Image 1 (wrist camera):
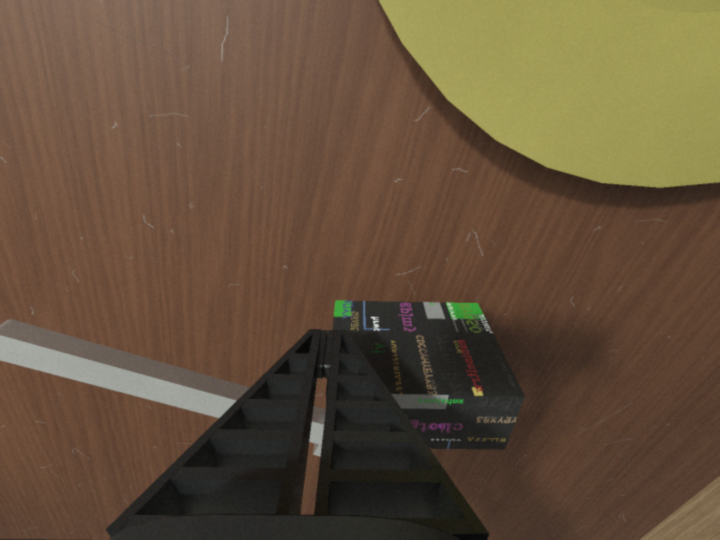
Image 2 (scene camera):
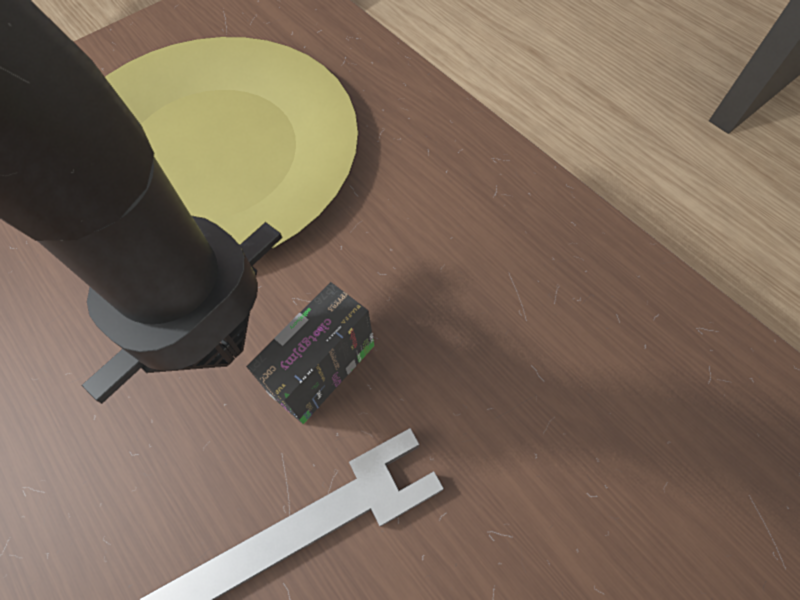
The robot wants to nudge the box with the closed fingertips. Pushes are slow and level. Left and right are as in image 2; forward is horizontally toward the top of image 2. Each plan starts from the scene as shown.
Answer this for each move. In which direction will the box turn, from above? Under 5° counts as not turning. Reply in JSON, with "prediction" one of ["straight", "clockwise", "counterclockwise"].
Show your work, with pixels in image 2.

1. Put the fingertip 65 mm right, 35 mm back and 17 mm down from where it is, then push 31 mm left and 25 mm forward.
Center of mass: (316, 355)
Path: (334, 416) to (289, 378)
Looking along the push, its line passes 23 mm left of the center of mass.
Pushing on the left turns it clockwise.
Answer: {"prediction": "clockwise"}

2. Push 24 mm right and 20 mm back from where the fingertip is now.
Center of mass: (316, 355)
Path: (232, 355) to (266, 386)
Looking along the push, its line passes 38 mm right of the center of mass.
Pushing on the right turns it counterclockwise.
Answer: {"prediction": "counterclockwise"}

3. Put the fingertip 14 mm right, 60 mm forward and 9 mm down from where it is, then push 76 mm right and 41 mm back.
Center of mass: (316, 355)
Path: (268, 280) to (374, 334)
Looking along the push, its line passes 29 mm left of the center of mass.
Pushing on the left turns it clockwise.
Answer: {"prediction": "clockwise"}
